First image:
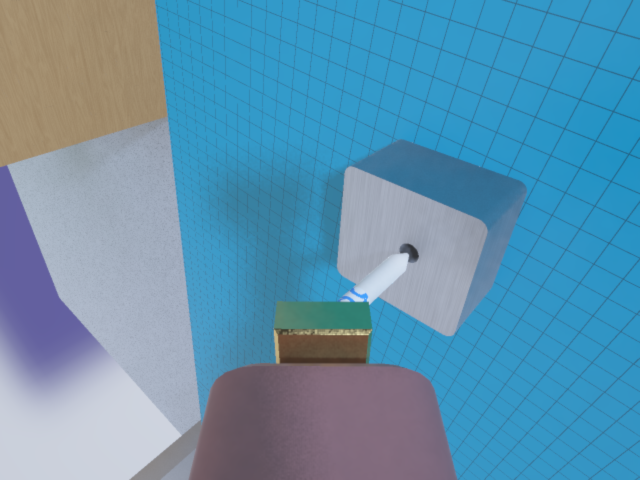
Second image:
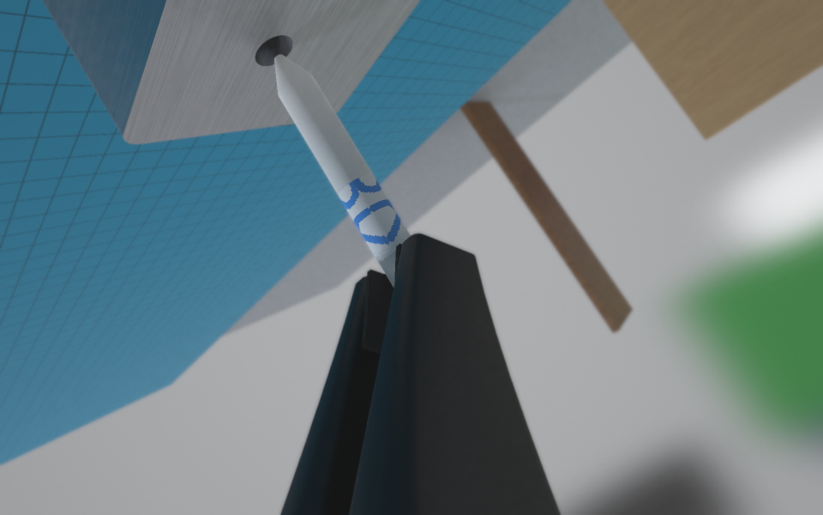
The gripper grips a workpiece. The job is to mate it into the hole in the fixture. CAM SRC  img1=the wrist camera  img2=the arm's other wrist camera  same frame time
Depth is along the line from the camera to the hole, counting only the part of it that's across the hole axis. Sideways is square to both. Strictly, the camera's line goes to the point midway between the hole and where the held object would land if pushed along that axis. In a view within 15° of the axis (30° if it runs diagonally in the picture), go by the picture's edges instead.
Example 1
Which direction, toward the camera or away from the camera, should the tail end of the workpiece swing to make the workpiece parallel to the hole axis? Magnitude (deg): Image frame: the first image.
Away, 1.2°
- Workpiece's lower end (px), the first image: (406, 255)
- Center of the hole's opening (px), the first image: (409, 253)
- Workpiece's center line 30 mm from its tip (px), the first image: (362, 294)
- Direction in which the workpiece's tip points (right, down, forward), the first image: [0.63, -0.43, 0.64]
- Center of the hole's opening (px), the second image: (274, 51)
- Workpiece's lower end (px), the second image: (278, 57)
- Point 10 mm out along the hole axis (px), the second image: (299, 89)
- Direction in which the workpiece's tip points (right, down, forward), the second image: [-0.52, -0.85, 0.11]
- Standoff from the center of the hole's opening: 0.002 m
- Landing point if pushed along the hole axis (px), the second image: (274, 51)
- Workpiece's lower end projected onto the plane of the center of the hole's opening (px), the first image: (409, 253)
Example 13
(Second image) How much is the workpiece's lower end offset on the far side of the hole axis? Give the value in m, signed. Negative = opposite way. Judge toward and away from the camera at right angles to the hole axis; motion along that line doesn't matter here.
0.000
